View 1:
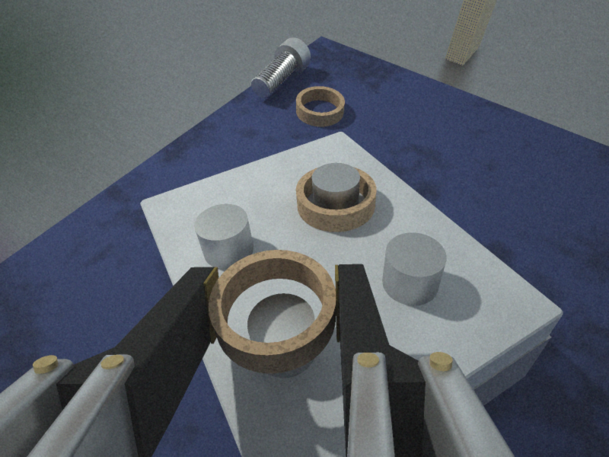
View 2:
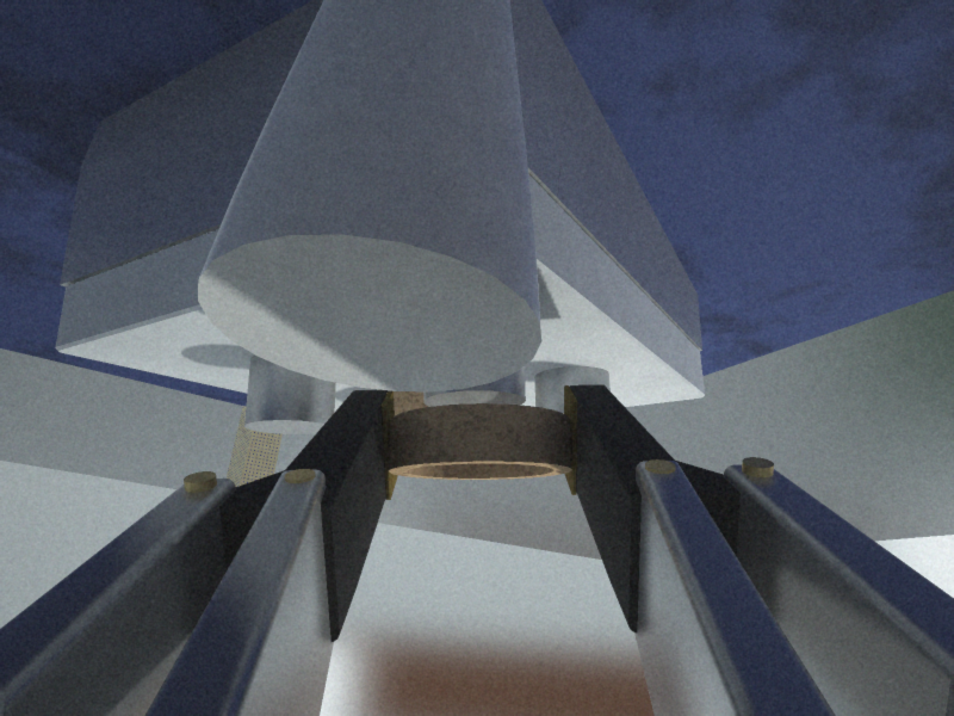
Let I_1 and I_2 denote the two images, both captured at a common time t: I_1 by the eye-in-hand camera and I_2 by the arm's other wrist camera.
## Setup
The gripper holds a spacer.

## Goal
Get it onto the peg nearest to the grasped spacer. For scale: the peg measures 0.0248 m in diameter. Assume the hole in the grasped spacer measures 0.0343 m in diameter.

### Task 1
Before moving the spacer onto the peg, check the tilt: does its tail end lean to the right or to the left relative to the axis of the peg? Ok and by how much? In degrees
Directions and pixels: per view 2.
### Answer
0.6 degrees left

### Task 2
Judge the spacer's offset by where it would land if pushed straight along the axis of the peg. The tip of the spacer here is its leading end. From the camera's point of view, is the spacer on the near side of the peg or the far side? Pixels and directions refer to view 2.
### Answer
The near side.

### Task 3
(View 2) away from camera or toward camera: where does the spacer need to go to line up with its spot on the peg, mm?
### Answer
away from camera, 1.6 mm

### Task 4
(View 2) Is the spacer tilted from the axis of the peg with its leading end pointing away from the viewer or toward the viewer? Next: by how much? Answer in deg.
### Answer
0.0 degrees
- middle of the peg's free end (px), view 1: [281, 320]
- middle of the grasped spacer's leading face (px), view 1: [275, 316]
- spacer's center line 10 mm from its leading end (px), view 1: [273, 300]
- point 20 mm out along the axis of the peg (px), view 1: [275, 287]
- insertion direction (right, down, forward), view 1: [0.04, 0.72, 0.69]
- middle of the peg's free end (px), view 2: [474, 401]
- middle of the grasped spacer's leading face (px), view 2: [480, 421]
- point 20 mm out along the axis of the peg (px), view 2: [476, 485]
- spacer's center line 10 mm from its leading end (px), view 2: [480, 463]
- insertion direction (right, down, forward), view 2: [-0.02, -0.96, 0.28]
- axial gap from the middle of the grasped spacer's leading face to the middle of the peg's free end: 5.1 mm
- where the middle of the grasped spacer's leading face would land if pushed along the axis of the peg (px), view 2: [479, 400]
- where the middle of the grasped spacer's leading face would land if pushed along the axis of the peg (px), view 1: [277, 324]

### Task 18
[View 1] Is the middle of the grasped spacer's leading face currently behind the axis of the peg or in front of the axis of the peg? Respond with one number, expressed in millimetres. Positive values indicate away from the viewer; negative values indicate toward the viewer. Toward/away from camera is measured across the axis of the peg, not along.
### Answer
-1.3

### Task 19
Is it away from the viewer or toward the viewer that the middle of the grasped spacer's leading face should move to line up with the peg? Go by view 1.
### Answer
away

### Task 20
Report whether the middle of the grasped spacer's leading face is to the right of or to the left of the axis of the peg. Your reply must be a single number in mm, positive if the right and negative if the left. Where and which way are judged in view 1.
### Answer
-1.6

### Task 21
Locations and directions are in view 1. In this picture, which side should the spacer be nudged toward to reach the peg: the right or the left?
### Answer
It should be nudged toward the right.
